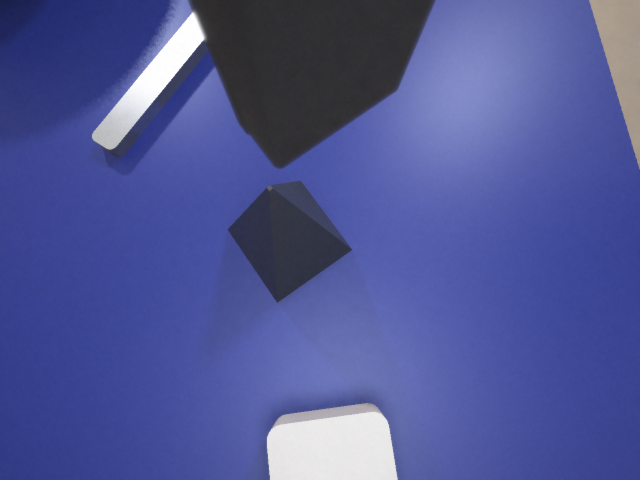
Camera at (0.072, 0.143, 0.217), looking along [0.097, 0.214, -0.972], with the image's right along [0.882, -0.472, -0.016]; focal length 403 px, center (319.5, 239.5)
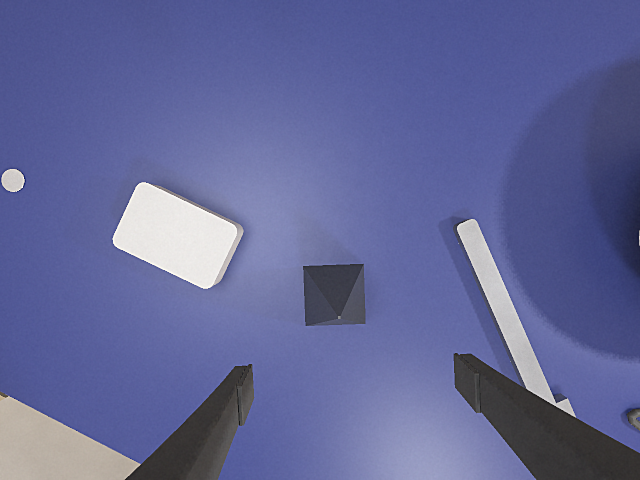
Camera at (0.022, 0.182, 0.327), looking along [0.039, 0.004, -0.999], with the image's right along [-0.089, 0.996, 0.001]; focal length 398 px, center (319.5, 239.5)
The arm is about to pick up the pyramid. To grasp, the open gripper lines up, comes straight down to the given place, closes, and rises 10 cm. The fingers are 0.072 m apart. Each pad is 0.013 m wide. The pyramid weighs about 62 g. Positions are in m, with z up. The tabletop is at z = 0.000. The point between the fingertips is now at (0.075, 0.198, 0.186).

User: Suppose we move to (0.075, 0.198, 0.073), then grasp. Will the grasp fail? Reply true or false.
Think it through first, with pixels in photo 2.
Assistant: Open fingertips: (282, 311) and (394, 305)
Their height above the table: 0.073 m
Way in: clear.
The fingers overlap it by 0.006 m from their tips.
Width at the pads: 0.004 m
Once gripped, the pads press on it about 15° from head-on.
Weight: about 62 g
Center of mass: (335, 299), 0.000 m horizontally from the middle of where it's gripped
The pads can hold that.
Answer: false

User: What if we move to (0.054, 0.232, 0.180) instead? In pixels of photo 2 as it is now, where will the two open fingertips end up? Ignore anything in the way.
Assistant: (351, 327) and (544, 317)

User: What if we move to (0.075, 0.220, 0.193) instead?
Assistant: (311, 394) and (522, 382)
